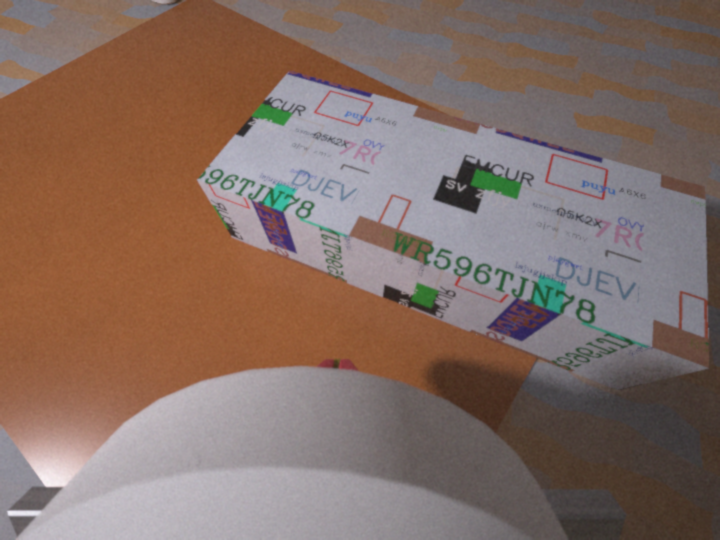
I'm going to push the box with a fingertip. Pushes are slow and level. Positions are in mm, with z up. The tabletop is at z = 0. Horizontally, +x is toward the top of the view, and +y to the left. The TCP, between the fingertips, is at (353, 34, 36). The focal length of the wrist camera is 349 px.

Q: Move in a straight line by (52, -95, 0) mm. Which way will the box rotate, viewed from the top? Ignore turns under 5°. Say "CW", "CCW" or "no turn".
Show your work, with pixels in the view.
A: The push goes from (337, 367) to (569, 239).
In the view, it goes mostly right.
The center of mass is at (438, 215). Projected to the push's height, it's at (443, 197).
The push's line passes below the center of mass.
Pushing right, below the center of mass, turns it counterclockwise.
Answer: CCW

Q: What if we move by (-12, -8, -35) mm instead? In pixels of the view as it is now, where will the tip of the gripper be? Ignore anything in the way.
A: (359, 413)

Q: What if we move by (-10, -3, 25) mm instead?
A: (341, 384)

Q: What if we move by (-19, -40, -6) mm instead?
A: (453, 429)

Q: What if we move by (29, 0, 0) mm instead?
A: (339, 291)

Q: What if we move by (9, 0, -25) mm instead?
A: (341, 359)

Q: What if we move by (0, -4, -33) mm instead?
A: (351, 383)

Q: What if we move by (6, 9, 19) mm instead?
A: (305, 333)
